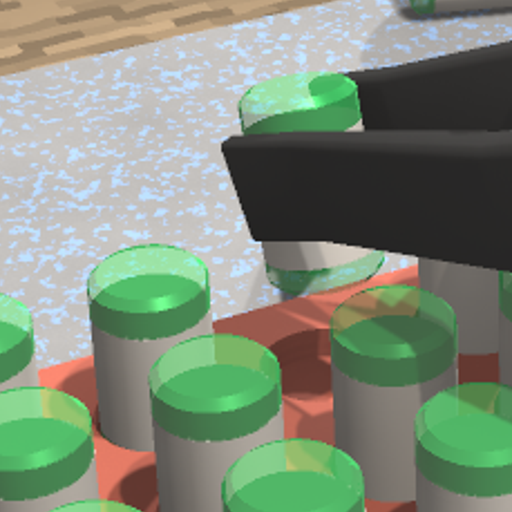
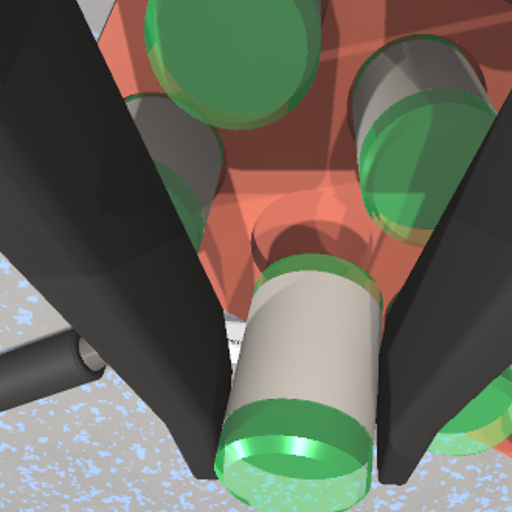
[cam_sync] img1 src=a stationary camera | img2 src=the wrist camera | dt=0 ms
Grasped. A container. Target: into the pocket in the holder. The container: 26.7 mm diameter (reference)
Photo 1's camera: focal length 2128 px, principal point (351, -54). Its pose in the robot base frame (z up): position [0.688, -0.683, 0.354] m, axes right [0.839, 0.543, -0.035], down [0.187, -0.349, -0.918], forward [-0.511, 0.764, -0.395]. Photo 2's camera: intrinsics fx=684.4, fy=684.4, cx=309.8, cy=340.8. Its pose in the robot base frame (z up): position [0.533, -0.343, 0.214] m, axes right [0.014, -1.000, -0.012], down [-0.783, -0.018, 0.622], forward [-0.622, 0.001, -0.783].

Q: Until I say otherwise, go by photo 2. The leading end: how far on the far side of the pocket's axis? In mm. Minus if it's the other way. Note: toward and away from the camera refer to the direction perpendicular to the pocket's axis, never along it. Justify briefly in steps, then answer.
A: Photo 2: leading end at (319, 294), pocket at (311, 246)
Photo 1: leading end at (327, 276), pocket at (322, 364)
Let g be the gap along the axis, d the offset away from photo 2's camera, and s the offset to the right in photo 2
s ≈ 1.8 mm
In photo 2 it looks 9.9 mm out along the axis: 0.51 g + 0.86 d - 0.01 s = 9.9
In photo 1 it looks 19.5 mm out along the axis: 0.83 g + 0.32 d - 0.46 s = 19.5
Solving: g = 26.0 mm, d = -3.9 mm
=> -3.9

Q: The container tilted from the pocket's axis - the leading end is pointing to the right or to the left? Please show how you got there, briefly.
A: Leading end at (319, 294)
30 mm back along its center line: (301, 414)
If it were straight, that would be at (319, 391)
The difference has a component of 17.4 px to the left
At about 5.63 px/mm, that's 17.4 / 5.63 = 3.1 mm
Its back end leans asin(3.1 / 30) = 6° that way, so its leading end points to the right
=> Right

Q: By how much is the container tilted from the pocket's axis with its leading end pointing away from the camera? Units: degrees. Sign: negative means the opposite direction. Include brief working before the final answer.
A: If it were straight, the container would be seen about 34° from end-on
It's seen about 47° from end-on
Its back end leans 47 - 34 = 13° further from the camera, so its leading end points nearer to the camera
=> -13
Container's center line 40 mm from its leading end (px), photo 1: (298, 107)
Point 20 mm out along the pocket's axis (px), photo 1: (318, 290)
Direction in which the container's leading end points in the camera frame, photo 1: [0.16, 0.97, 0.20]
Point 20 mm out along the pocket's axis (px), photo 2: (310, 292)
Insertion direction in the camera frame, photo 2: [0.01, -0.62, 0.78]
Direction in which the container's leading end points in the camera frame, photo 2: [0.12, -0.77, 0.63]
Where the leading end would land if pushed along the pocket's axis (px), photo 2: (319, 232)
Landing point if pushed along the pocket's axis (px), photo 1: (331, 373)
